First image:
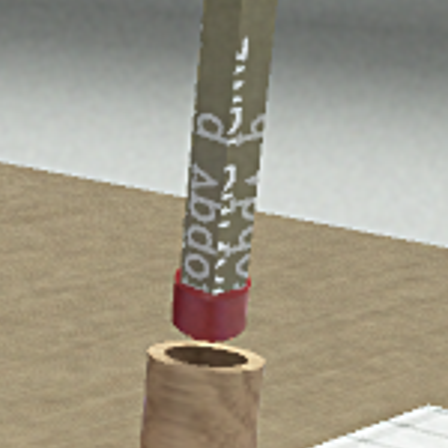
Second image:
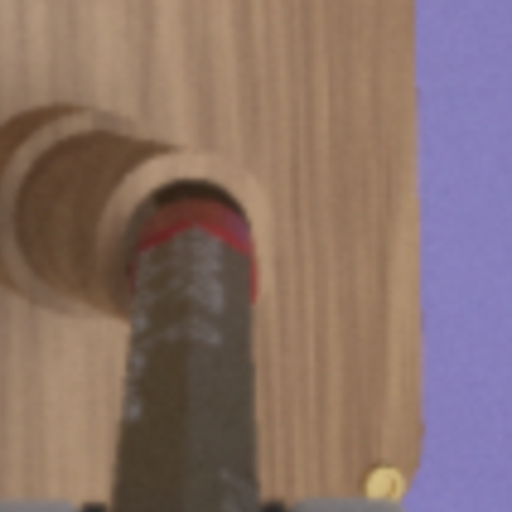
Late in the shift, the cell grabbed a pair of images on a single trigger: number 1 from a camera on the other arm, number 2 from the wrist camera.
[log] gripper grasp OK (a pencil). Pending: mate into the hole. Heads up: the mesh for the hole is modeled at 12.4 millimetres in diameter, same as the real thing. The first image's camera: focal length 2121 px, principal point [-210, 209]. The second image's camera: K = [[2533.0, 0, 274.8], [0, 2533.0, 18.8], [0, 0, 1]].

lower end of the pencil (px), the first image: [208, 325]
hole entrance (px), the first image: [206, 356]
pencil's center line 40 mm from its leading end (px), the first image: [231, 88]
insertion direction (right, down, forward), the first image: [-0.05, 0.98, 0.19]
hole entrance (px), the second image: [188, 245]
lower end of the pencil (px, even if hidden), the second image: [195, 256]
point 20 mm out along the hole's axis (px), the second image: [263, 270]
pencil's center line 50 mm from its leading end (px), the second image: [188, 464]
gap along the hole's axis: 5.0 mm
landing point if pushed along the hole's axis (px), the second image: [177, 250]
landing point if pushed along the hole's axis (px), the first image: [205, 357]

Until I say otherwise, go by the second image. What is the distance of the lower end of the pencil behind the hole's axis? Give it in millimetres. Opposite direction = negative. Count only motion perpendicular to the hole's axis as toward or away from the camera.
-0.8

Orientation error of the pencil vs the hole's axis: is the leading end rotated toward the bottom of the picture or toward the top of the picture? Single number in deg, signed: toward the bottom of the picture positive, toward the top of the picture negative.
-16

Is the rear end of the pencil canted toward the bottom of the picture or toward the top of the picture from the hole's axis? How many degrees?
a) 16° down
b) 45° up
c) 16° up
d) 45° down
a

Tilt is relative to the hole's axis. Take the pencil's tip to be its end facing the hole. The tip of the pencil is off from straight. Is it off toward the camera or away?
away

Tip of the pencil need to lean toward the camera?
Yes

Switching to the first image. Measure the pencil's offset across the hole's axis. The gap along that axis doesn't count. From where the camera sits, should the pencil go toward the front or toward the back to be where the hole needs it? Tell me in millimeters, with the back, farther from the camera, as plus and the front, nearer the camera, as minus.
+1.1 mm

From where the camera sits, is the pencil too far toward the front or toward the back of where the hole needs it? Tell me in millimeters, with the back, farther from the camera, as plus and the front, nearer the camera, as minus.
-1.1 mm
